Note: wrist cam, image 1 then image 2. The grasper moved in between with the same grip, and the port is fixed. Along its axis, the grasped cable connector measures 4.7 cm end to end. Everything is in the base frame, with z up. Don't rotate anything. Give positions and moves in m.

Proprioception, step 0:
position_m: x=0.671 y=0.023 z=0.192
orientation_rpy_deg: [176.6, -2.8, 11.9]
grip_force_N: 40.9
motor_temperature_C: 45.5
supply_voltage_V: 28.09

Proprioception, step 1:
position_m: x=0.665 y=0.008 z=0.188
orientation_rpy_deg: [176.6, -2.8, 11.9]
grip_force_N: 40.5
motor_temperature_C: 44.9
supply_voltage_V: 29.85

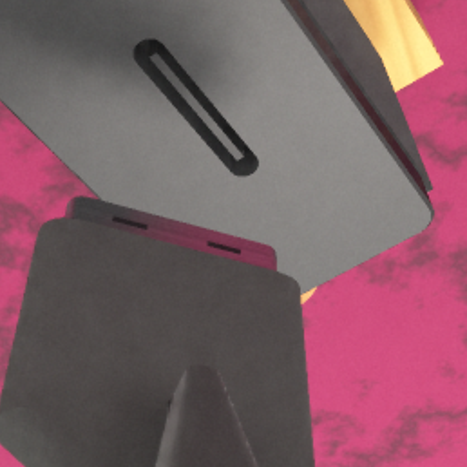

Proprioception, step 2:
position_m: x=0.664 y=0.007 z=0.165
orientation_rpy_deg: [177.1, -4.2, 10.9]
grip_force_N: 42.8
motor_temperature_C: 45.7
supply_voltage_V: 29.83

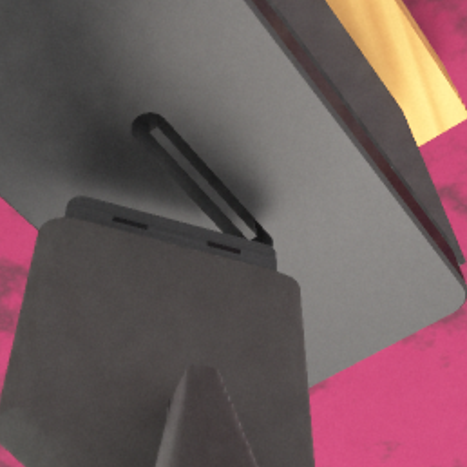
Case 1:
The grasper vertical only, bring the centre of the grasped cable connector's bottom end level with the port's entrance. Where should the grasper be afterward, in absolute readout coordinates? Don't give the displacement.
x=0.664 y=0.007 z=0.159

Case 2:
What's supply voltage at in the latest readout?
29.83 V

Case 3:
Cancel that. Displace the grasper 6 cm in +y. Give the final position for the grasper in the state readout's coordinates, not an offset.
x=0.664 y=0.067 z=0.165
